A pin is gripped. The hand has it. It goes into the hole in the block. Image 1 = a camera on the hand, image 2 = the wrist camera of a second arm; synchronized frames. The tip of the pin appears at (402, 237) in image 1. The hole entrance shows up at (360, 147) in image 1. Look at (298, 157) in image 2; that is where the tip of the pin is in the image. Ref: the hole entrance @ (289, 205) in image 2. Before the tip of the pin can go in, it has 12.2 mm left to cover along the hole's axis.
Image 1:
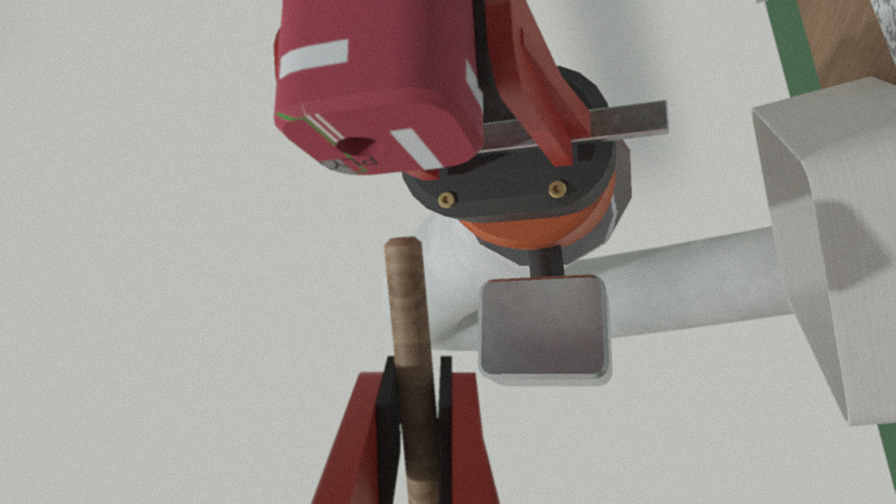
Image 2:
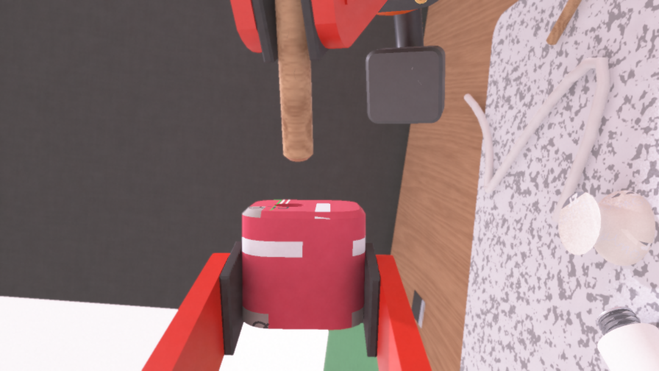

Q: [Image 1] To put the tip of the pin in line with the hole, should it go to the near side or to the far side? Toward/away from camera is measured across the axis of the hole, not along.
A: near side

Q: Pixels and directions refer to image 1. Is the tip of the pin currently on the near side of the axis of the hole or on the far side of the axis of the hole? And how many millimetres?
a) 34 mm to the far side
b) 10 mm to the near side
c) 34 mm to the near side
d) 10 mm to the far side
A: d

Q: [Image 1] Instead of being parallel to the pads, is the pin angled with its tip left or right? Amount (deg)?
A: left, 5°

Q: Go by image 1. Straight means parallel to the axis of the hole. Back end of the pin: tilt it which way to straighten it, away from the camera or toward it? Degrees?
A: Toward the camera, 20°

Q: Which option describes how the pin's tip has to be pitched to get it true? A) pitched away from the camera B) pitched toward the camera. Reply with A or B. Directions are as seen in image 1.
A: A
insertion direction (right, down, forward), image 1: [0.00, -0.97, 0.25]
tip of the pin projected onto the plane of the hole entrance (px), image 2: (298, 211)

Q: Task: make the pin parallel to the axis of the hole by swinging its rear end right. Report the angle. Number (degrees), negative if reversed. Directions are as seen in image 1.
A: -7

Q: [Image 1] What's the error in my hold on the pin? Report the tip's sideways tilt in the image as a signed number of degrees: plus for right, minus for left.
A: -7°
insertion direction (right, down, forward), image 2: [-0.01, 1.00, 0.07]
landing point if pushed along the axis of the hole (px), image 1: (403, 171)

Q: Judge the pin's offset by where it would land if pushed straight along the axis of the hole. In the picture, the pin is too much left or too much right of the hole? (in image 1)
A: Too much right

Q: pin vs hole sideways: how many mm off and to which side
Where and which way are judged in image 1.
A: 7 mm, right
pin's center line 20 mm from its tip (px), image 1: (412, 349)
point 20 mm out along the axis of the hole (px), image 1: (355, 267)
